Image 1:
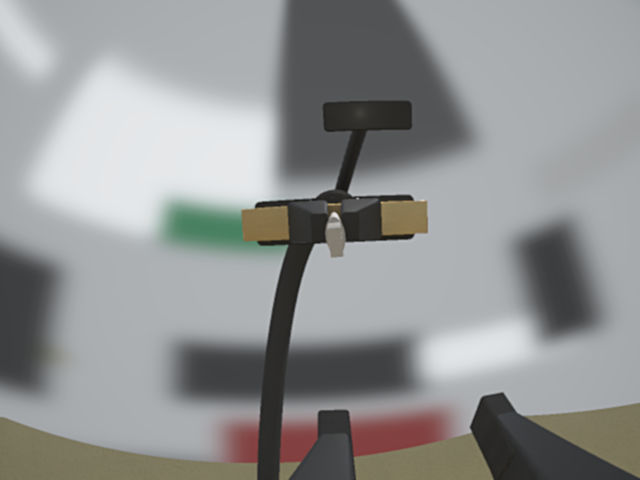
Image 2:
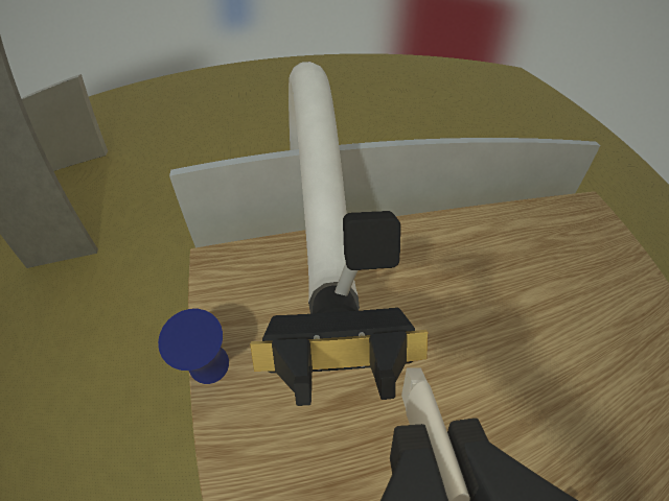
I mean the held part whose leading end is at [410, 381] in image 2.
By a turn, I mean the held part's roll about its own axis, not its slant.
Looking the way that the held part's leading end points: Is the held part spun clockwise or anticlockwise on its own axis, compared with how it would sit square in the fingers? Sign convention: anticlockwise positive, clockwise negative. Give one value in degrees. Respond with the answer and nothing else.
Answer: -4

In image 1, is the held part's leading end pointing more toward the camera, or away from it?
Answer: Toward

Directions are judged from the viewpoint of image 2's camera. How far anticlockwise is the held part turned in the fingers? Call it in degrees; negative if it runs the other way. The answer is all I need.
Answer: -4

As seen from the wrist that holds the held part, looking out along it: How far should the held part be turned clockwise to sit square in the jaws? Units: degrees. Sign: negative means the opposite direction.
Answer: -4
